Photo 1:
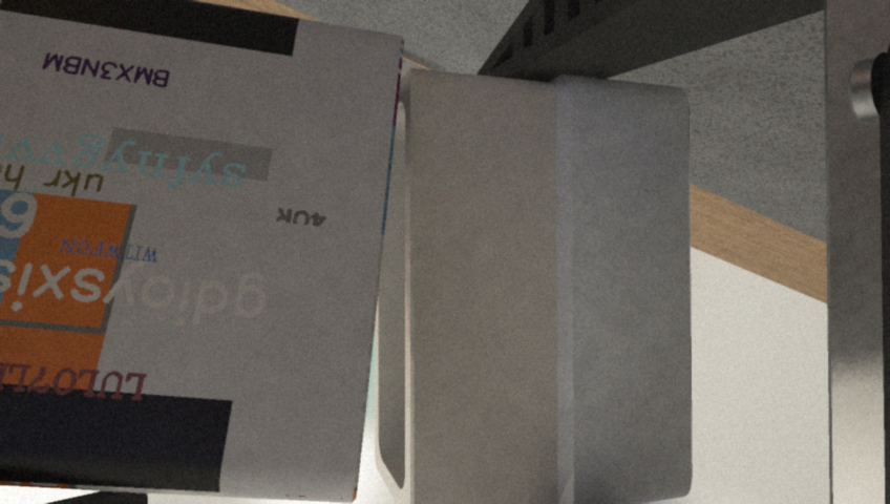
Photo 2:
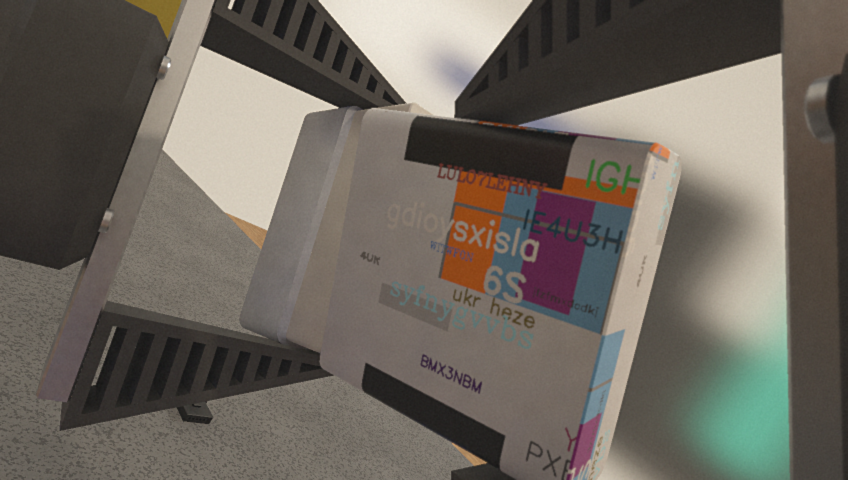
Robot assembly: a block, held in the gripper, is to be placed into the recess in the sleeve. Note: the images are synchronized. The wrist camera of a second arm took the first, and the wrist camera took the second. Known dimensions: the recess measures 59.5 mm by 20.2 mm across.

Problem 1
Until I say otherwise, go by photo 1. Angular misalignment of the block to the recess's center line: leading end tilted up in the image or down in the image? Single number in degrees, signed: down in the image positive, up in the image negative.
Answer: +6.7
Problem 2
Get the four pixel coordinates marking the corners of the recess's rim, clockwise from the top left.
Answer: [405, 94], [405, 497], [378, 454], [378, 125]
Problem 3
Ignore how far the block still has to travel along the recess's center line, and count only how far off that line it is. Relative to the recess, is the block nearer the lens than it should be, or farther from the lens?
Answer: Nearer
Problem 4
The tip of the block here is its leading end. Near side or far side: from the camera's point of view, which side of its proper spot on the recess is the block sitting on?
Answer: Near side
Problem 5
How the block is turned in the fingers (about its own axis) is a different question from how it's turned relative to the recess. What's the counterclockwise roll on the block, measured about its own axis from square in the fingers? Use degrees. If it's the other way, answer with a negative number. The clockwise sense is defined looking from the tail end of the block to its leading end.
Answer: +1.8
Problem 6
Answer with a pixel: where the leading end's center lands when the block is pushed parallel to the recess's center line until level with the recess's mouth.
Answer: [419, 257]
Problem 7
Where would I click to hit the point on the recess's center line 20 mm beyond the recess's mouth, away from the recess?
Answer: [262, 294]
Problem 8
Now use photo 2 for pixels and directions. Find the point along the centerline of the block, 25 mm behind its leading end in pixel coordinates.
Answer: [458, 272]
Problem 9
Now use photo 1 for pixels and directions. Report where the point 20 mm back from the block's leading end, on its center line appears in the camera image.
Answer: [221, 239]
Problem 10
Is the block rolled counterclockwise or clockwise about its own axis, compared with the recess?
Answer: counterclockwise
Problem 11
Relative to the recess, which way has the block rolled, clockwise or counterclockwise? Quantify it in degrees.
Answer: counterclockwise, 15.3°
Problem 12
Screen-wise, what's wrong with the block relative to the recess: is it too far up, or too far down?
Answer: It's too far up on the screen.
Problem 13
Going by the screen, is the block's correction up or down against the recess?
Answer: The correction is down on the screen.
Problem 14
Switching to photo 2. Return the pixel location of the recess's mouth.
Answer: [413, 241]
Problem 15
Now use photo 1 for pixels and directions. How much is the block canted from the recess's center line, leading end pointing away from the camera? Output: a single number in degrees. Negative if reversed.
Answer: -9.4
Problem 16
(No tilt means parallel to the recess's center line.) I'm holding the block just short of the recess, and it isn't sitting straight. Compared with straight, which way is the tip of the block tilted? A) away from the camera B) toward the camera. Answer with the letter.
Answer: B
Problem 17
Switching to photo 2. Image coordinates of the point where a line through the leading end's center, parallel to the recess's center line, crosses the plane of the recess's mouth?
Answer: [355, 241]
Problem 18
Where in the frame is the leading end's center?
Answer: [370, 243]
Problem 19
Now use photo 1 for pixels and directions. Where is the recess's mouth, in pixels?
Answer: [390, 291]
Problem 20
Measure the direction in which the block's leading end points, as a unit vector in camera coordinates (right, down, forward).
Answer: [0.98, 0.11, 0.14]
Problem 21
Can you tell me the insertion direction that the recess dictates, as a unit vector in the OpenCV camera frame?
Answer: [0.95, 0.00, 0.31]
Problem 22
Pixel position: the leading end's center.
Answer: [379, 257]
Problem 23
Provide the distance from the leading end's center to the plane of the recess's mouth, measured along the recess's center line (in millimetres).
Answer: 5.5 mm
